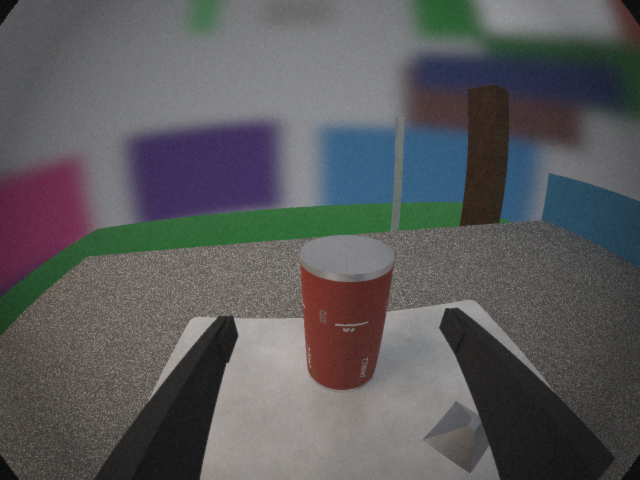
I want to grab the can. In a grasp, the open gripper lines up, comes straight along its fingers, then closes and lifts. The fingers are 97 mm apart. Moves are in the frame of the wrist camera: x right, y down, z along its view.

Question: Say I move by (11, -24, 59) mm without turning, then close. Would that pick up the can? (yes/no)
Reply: yes

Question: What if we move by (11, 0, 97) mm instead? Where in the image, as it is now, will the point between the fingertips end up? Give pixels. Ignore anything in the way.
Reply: (345, 285)

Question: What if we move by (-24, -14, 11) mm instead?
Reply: (290, 290)

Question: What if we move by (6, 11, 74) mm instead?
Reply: (341, 305)

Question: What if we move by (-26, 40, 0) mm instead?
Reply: (288, 397)

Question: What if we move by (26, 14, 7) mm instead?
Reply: (392, 344)

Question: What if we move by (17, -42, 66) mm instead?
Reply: (359, 234)

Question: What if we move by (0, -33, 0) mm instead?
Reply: (344, 252)
